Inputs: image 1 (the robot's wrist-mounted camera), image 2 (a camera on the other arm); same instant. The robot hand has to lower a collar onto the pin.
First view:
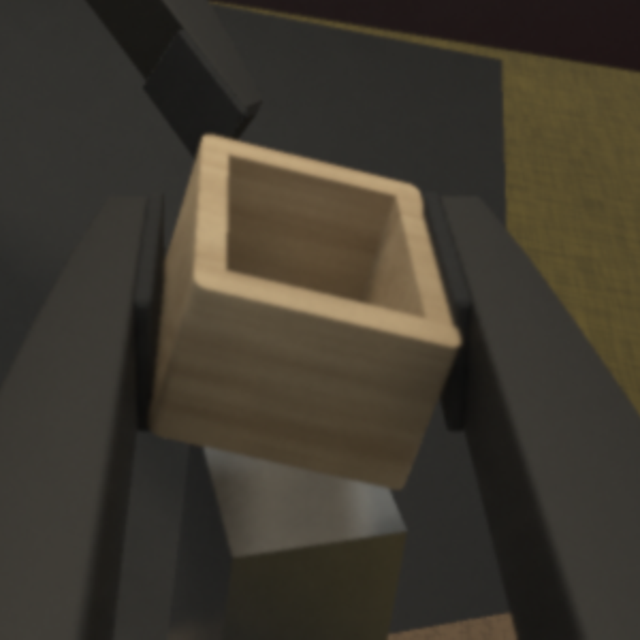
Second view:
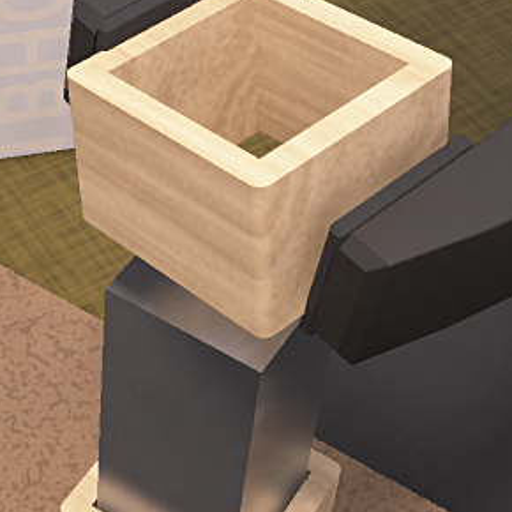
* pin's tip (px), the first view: (294, 466)
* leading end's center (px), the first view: (273, 364)
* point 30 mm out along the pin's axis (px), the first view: (327, 241)
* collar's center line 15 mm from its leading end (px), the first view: (310, 253)
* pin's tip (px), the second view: (228, 272)
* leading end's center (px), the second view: (261, 213)
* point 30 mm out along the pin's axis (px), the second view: (253, 67)
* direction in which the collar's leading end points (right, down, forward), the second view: [0.07, 0.83, 0.55]
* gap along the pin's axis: 13 mm
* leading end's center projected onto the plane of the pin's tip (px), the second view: (250, 296)
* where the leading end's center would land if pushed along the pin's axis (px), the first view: (260, 459)
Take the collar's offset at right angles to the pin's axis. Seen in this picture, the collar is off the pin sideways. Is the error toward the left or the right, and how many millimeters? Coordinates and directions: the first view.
Toward the left, 4 mm
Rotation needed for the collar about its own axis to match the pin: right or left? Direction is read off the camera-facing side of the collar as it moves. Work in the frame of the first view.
right
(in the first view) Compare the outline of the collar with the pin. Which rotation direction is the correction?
Counterclockwise
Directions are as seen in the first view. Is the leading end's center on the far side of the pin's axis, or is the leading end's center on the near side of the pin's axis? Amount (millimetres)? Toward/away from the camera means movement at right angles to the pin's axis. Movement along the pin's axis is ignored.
0 mm
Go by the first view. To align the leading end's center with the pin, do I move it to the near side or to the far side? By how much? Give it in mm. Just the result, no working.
0 mm
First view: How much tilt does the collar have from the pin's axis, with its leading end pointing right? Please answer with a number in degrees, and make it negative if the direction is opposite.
-9
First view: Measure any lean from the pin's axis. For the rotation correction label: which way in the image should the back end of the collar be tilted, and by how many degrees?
Left, 9°
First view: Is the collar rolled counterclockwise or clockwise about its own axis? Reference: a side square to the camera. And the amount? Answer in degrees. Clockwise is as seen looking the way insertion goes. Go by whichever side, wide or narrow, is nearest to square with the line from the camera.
counterclockwise, 15°
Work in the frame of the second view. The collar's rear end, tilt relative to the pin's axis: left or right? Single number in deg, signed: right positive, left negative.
-7
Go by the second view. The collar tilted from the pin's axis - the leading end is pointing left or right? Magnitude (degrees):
right, 7°
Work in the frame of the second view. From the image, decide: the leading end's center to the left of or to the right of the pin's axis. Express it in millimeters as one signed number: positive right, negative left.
3
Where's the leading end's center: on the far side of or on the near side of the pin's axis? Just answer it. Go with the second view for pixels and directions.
near side
